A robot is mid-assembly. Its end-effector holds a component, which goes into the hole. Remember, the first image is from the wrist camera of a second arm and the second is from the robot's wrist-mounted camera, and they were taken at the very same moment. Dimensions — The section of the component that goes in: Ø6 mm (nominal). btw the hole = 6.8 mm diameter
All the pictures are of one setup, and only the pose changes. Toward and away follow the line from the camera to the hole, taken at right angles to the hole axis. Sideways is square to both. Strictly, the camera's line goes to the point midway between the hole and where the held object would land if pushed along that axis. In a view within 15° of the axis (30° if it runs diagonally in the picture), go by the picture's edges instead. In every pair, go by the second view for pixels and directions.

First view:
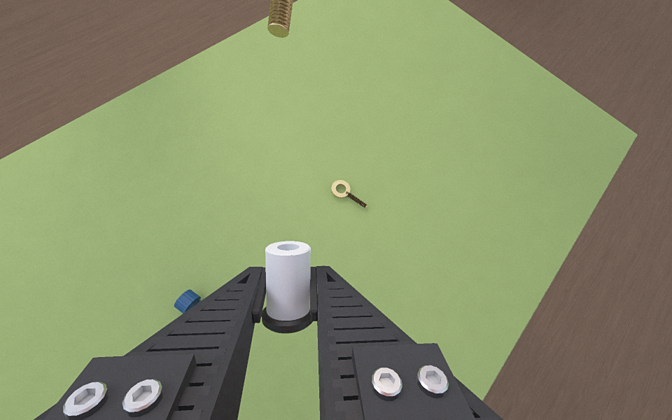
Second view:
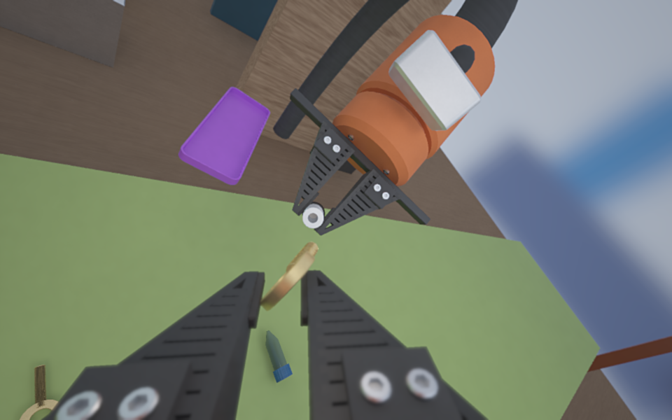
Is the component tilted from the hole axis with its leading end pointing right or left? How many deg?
11 degrees right
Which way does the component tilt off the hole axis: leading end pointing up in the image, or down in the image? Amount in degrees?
1 degree up
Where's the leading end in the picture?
[311, 248]
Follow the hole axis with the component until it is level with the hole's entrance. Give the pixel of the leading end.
[313, 223]
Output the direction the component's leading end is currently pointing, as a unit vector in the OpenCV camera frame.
[0.13, -0.15, 0.98]

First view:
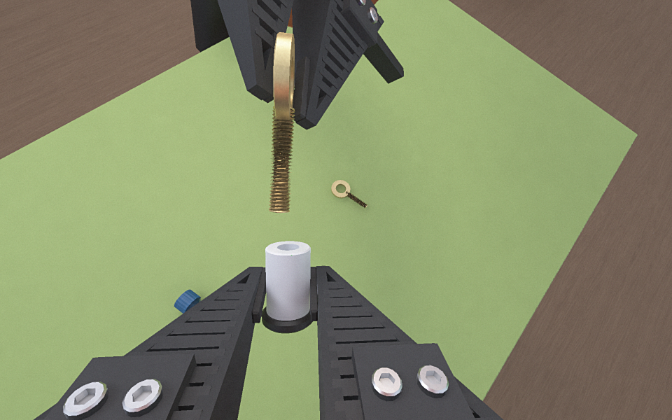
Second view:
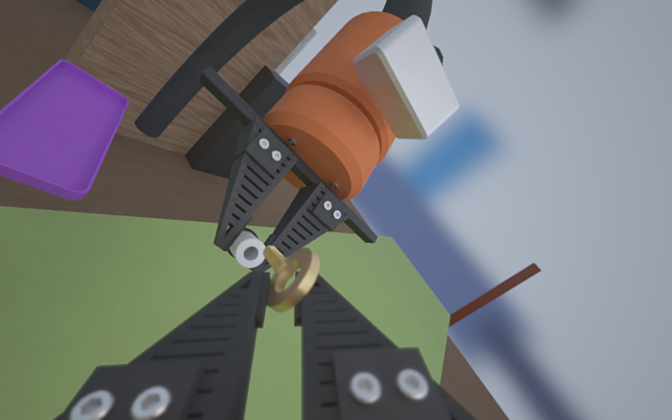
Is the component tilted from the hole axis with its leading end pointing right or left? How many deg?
3 degrees right
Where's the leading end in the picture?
[269, 252]
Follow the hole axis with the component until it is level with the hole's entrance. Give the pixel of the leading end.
[262, 246]
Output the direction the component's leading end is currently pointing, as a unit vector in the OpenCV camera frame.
[-0.41, -0.10, 0.90]

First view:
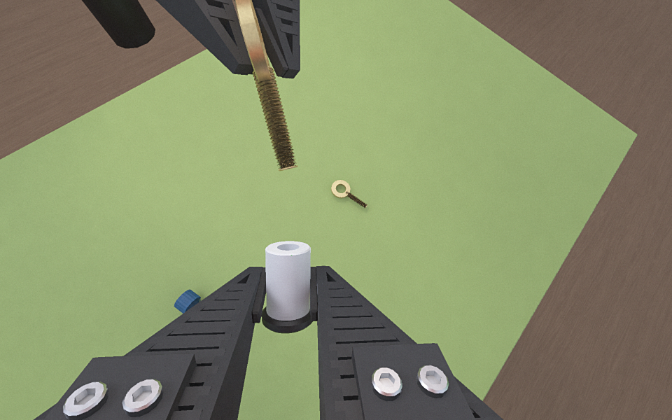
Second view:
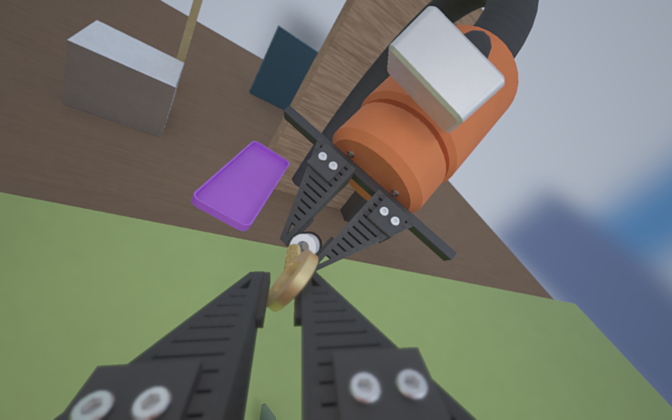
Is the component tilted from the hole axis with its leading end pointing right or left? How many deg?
9 degrees left
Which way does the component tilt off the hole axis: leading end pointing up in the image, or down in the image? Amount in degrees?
11 degrees up
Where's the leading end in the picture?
[294, 249]
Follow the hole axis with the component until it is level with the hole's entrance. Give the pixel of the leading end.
[302, 247]
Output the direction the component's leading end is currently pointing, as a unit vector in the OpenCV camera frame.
[-0.12, -0.12, 0.98]

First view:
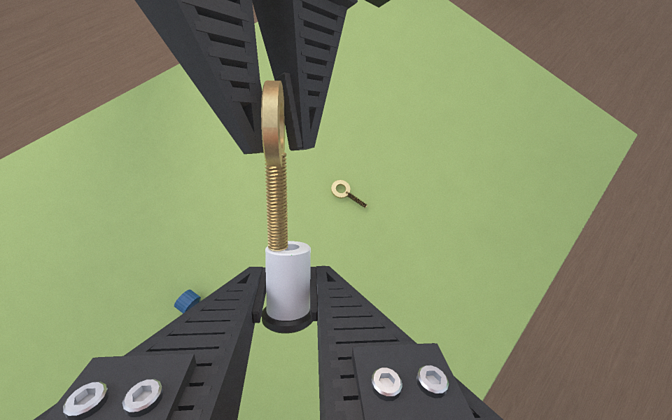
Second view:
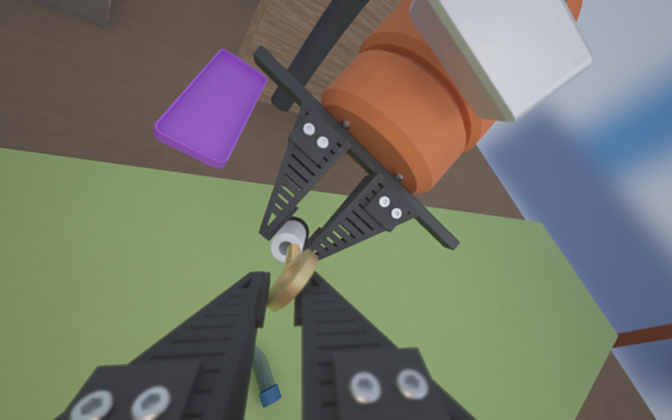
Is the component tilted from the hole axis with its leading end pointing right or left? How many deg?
3 degrees left
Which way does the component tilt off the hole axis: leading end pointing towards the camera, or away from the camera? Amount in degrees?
8 degrees away
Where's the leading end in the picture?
[294, 249]
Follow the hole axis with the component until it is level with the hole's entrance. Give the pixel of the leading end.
[294, 249]
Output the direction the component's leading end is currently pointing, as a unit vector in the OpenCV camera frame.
[-0.12, -0.12, 0.98]
